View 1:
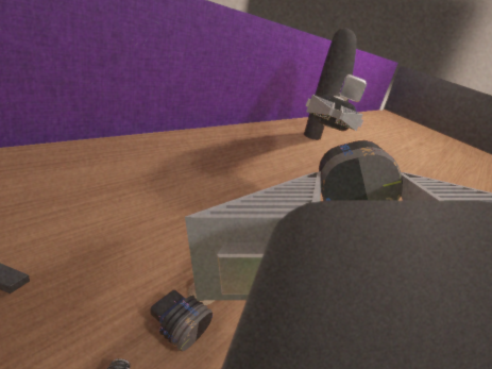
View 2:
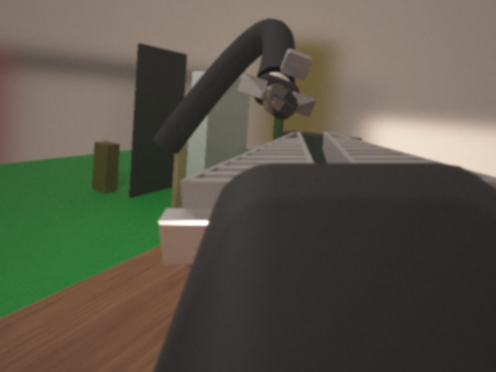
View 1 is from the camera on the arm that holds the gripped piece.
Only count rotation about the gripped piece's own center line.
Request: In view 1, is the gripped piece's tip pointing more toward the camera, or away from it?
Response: Away
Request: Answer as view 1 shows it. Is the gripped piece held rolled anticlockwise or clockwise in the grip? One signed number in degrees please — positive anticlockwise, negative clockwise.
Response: 14
